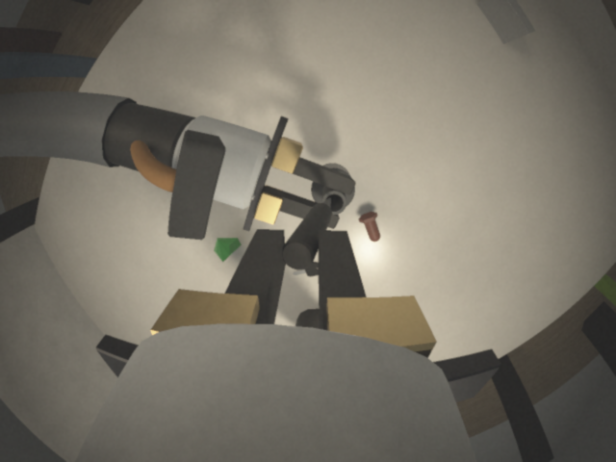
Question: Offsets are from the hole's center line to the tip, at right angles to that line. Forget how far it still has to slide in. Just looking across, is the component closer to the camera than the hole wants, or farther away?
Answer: closer

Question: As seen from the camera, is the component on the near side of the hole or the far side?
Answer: near

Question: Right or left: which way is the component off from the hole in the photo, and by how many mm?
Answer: Left, 3 mm

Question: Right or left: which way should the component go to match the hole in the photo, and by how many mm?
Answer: Right, 3 mm

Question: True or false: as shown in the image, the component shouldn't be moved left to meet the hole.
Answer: True

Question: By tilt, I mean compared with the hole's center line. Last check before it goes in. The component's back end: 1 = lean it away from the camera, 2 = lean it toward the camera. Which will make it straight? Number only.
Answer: 1

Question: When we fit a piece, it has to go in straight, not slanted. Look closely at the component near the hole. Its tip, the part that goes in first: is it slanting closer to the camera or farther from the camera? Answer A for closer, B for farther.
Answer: B

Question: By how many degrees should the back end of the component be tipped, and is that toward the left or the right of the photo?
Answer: 8°, toward the right.

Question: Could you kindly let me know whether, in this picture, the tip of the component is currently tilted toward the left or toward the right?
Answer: The tip is tilted toward the right.
